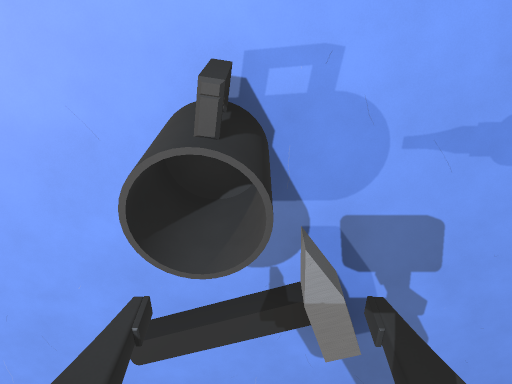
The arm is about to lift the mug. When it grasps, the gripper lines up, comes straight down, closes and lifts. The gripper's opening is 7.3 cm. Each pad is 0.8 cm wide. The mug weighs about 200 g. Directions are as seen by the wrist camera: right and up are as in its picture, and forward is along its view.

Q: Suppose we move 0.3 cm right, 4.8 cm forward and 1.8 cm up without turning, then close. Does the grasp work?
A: No.

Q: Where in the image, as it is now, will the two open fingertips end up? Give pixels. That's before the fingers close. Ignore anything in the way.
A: [187, 234] and [341, 234]

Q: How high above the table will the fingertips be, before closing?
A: 9.3 cm

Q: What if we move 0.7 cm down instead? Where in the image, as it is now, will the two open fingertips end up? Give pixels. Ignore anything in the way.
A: [151, 323] and [365, 324]

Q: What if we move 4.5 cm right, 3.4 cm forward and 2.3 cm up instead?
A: [276, 226] and [445, 226]

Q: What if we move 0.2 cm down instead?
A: [151, 310] and [365, 310]
